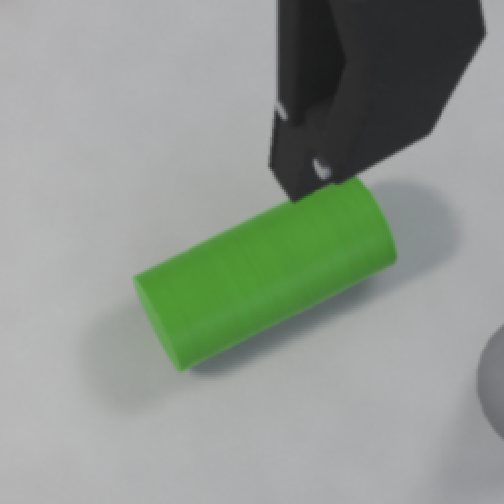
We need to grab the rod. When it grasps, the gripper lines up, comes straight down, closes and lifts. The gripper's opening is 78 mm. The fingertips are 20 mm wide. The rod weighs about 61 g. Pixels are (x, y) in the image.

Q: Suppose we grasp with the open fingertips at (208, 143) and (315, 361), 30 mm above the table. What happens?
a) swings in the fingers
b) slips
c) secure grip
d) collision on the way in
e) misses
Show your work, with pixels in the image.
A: Way in: clear.
The fingers overlap it by 3 mm from their tips.
They meet a corner or a slope.
That's too steep for friction to hold.
Answer: b
